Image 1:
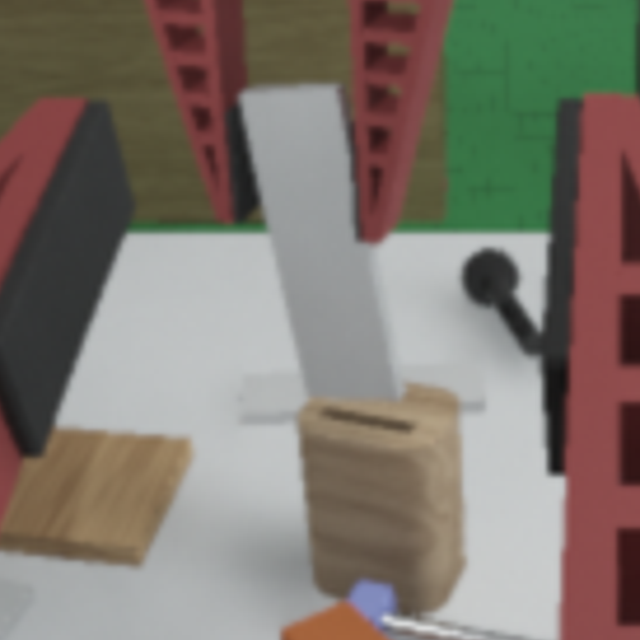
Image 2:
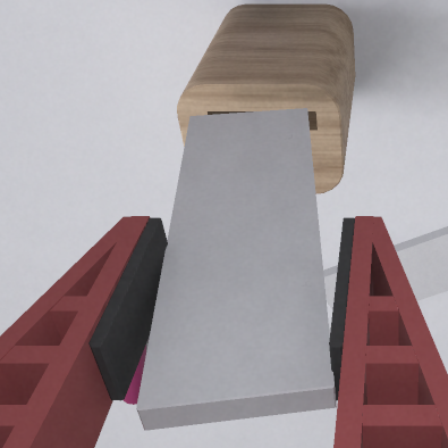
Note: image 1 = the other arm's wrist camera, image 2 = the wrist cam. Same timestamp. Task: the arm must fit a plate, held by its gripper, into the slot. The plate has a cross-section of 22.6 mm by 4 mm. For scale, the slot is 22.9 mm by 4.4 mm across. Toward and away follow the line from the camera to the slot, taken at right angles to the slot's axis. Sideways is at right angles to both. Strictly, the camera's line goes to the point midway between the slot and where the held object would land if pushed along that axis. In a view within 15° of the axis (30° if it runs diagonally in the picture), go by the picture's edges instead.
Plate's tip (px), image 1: (356, 395)
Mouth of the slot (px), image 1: (366, 420)
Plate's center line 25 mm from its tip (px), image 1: (333, 293)
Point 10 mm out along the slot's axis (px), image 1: (364, 382)
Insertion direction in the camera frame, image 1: [-0.03, 0.92, 0.38]
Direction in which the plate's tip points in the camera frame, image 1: [0.12, 0.93, 0.35]
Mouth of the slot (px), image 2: (262, 121)
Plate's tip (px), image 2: (250, 120)
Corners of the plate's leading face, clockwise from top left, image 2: (190, 115), (307, 107), (309, 125), (193, 134)
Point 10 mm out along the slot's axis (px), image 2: (255, 144)
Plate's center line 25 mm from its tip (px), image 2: (248, 191)
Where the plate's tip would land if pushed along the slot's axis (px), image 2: (258, 98)
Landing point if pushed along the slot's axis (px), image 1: (358, 432)
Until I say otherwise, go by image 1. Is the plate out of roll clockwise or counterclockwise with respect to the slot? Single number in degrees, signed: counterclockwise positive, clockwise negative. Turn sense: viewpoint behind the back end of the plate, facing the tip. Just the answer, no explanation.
0
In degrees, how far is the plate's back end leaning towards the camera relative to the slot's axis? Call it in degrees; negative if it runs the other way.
-4
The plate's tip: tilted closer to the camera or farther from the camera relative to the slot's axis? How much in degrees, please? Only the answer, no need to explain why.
4 deg closer
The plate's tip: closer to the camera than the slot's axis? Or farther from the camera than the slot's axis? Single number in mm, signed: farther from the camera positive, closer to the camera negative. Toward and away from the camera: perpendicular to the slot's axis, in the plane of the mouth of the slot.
-5
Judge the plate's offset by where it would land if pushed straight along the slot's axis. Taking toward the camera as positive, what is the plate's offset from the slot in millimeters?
5 mm
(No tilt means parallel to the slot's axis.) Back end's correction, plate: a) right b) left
a
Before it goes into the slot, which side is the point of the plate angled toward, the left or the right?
It's angled toward the right.
